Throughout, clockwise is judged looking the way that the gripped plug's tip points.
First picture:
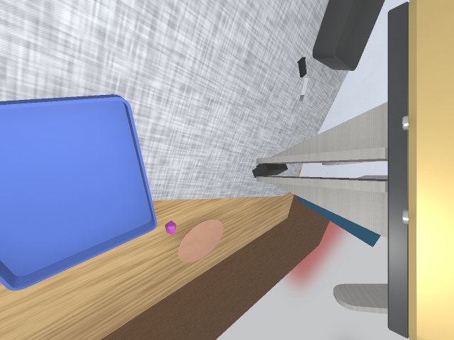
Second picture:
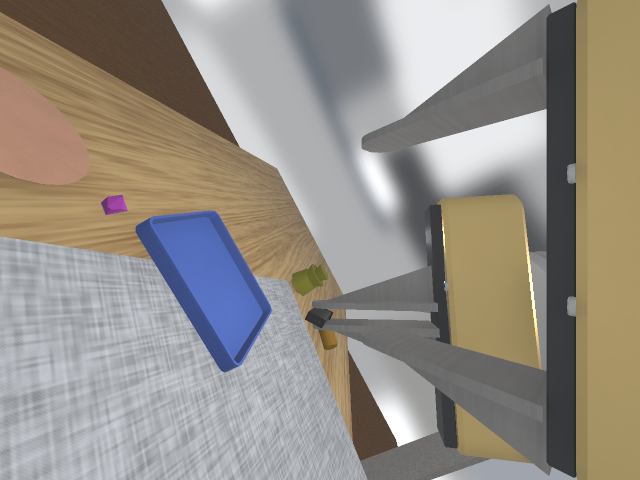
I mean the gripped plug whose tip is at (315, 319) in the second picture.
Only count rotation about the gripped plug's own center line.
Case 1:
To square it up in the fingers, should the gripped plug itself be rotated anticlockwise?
No
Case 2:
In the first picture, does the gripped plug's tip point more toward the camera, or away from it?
Away
